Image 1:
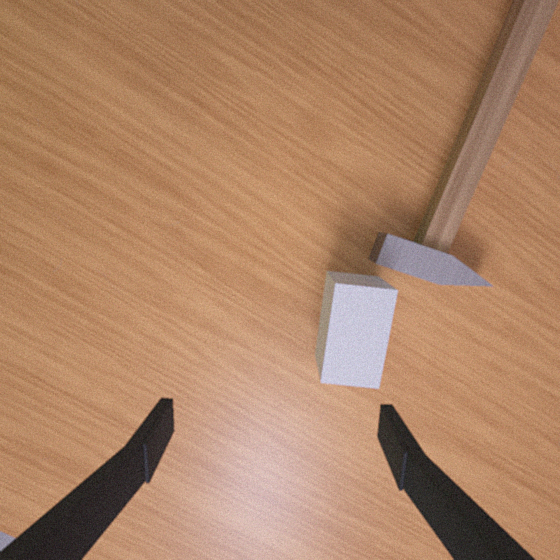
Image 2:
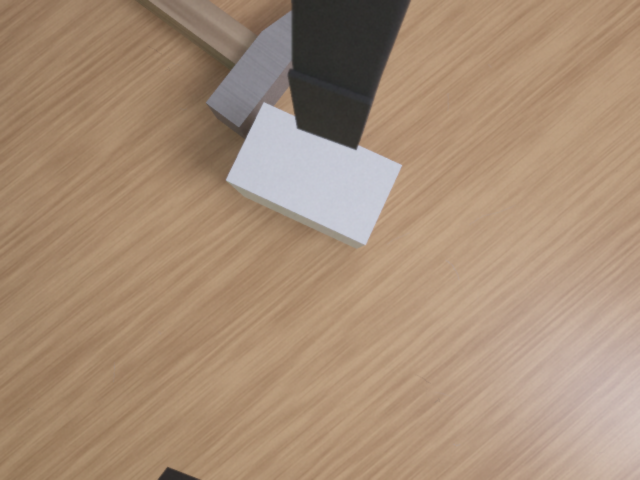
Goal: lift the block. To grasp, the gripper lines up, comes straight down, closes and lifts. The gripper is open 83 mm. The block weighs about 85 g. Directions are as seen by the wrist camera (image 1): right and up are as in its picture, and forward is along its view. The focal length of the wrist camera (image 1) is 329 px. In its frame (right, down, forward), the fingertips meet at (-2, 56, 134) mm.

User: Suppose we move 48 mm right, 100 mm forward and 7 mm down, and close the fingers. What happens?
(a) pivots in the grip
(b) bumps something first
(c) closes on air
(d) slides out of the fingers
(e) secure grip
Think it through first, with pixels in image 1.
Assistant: Open fingertips: (287, 366) and (404, 369)
Their height above the table: 13 mm
Way in: clear.
The fingers overlap it by 27 mm from their tips.
Width at the pads: 36 mm
Once gripped, the pads press on it head-on.
Weight: about 85 g
Center of mass: (351, 326), 31 mm horizontally from the middle of where it's gripped
The pads can hold that.
Answer: e

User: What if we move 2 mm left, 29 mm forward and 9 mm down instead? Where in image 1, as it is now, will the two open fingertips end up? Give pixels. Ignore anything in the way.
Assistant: (188, 408) and (356, 413)

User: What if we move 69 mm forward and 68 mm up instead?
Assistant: (210, 257) and (344, 261)
